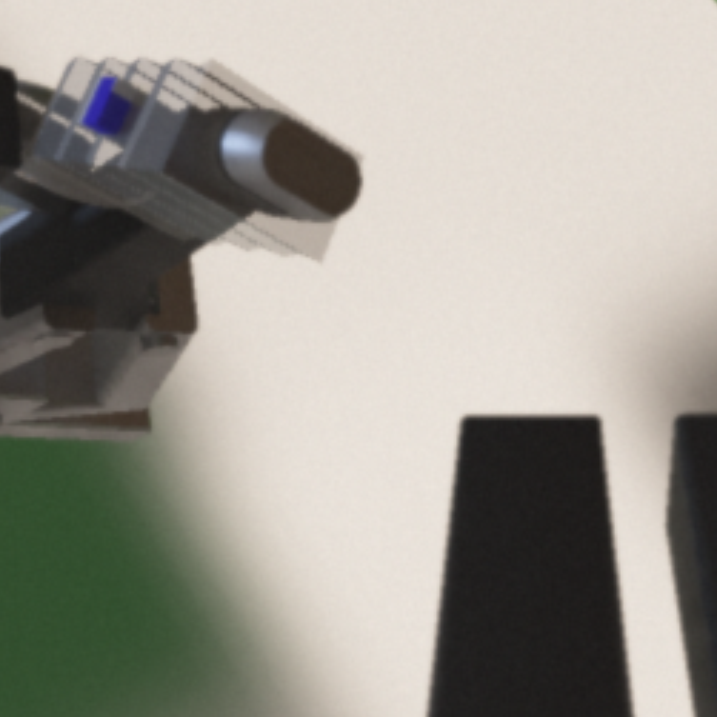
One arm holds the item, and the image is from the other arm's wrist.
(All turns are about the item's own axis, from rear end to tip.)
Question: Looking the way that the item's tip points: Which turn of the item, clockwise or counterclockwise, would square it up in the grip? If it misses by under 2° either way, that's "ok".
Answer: clockwise
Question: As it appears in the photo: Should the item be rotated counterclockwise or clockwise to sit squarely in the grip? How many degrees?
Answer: counterclockwise, 17°
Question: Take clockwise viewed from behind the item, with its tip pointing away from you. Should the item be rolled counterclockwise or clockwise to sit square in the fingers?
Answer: clockwise
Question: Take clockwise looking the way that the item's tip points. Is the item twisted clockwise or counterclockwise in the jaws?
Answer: counterclockwise
